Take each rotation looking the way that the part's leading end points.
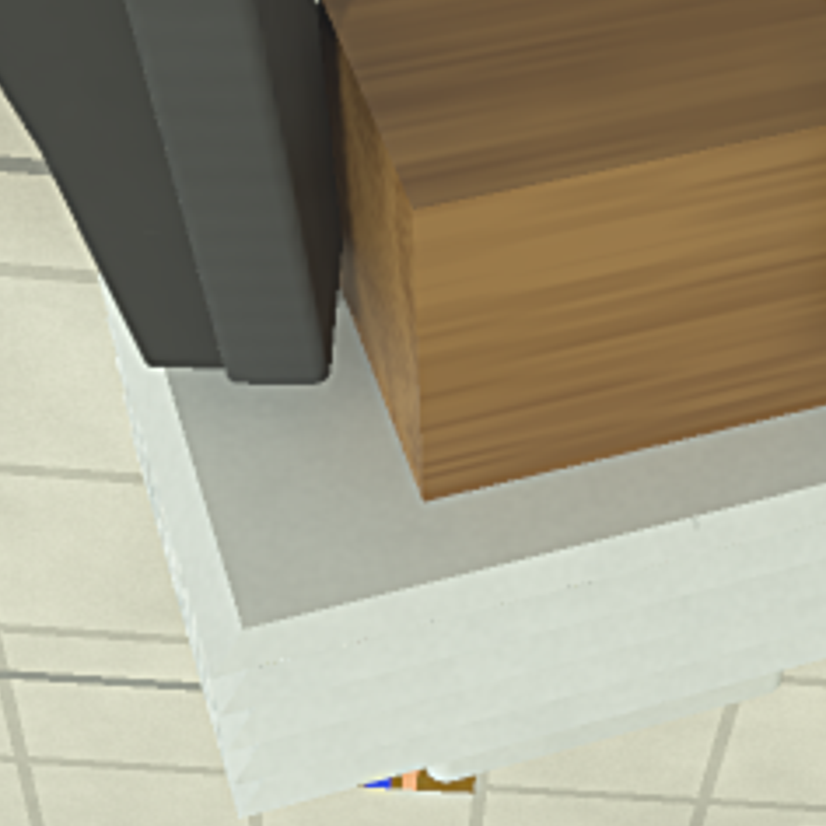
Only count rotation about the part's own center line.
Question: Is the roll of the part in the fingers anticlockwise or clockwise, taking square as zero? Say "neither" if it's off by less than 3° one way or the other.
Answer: Anticlockwise

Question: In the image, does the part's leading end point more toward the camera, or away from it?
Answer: Away
